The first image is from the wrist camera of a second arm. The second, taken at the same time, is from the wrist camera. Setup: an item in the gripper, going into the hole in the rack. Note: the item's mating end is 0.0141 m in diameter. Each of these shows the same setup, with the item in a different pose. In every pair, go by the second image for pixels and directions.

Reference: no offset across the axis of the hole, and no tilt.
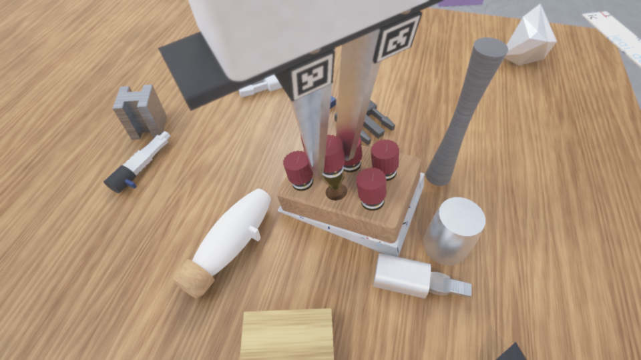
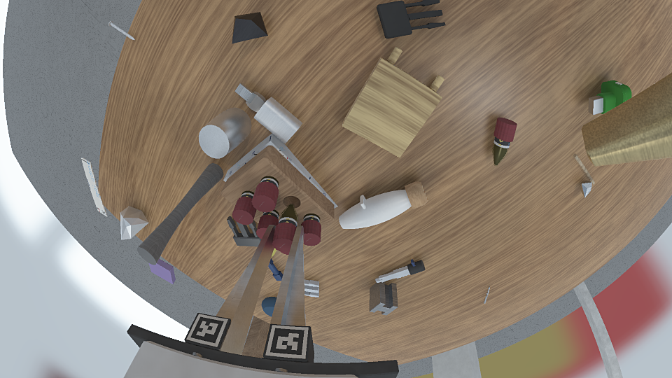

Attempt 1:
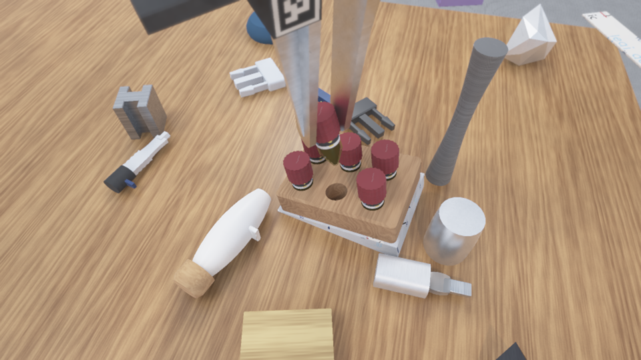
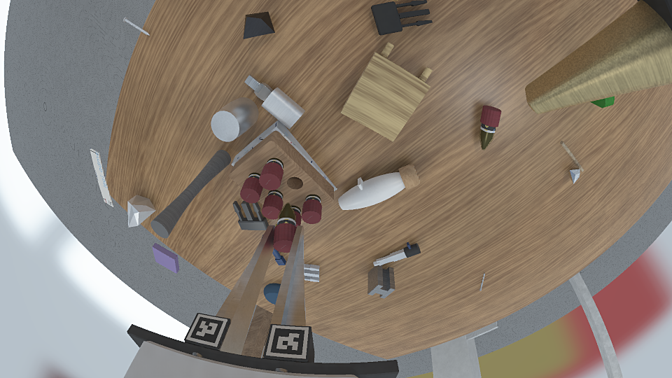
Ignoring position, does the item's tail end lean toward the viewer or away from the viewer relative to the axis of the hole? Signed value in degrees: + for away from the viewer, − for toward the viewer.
3
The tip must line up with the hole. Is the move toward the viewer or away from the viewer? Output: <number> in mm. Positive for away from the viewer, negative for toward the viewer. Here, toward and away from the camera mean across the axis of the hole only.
1.2
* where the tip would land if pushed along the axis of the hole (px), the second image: (292, 181)

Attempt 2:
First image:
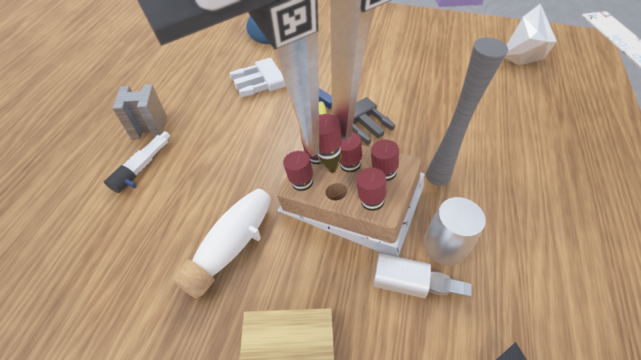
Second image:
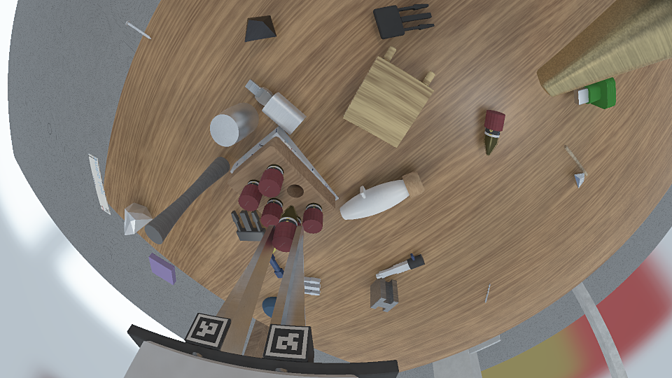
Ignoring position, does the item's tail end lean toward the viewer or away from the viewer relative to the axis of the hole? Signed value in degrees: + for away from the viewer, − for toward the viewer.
0
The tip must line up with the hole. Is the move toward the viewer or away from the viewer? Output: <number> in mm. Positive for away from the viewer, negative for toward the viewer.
-2.4
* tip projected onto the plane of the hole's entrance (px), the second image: (294, 193)
